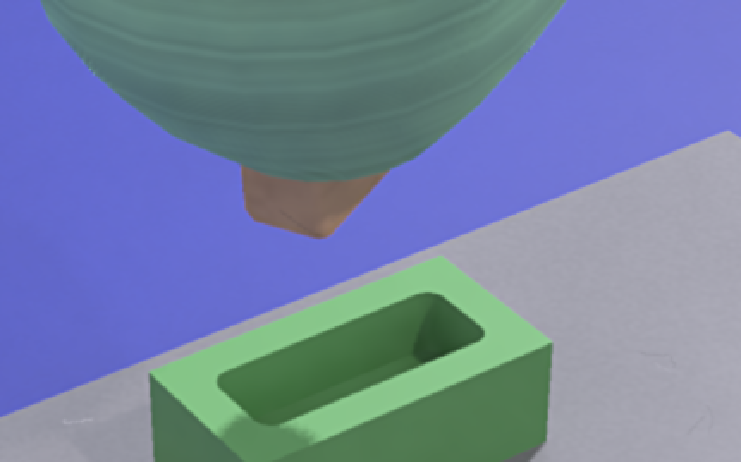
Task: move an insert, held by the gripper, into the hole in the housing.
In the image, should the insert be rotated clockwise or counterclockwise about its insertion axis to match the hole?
clockwise

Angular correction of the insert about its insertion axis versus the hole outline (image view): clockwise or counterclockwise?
clockwise

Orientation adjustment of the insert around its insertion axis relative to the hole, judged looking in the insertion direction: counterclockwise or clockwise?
clockwise

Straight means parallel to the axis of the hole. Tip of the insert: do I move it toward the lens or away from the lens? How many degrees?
Toward the lens, 3°

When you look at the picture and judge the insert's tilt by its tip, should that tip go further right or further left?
The tip should go further left.

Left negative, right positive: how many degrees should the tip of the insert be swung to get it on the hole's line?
-3°
